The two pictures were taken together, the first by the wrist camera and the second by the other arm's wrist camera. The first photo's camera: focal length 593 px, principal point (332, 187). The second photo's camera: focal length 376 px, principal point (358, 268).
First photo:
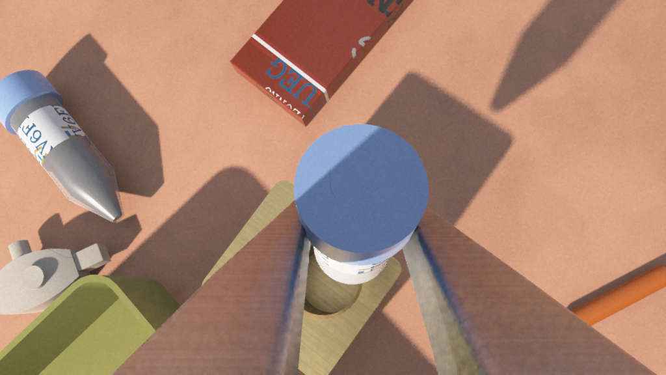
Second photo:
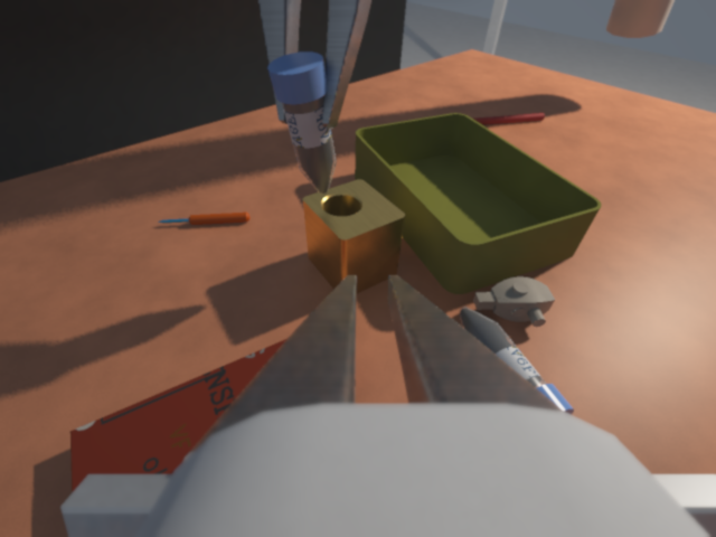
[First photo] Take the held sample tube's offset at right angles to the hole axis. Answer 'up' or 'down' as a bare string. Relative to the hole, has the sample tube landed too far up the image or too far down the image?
up
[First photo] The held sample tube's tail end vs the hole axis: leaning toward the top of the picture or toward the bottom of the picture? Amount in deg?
Up, 7°
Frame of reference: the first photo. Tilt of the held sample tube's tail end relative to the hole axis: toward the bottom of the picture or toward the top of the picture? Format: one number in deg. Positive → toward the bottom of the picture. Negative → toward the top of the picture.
-7
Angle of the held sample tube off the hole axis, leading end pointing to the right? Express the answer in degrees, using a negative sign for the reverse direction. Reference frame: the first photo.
-5
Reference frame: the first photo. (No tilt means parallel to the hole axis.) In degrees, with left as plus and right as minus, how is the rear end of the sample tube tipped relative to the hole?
-5°
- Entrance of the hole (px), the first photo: (322, 277)
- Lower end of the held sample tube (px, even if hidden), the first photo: (350, 258)
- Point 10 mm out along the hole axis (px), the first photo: (319, 276)
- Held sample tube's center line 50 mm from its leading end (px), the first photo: (355, 223)
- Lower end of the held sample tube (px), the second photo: (323, 192)
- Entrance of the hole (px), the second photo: (341, 204)
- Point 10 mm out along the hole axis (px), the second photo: (341, 191)
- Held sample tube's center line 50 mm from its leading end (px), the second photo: (308, 121)
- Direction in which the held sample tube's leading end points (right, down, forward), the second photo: [0.11, 0.65, 0.75]
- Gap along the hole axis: 10.8 mm
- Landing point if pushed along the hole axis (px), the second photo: (324, 205)
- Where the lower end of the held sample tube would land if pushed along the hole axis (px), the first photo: (352, 260)
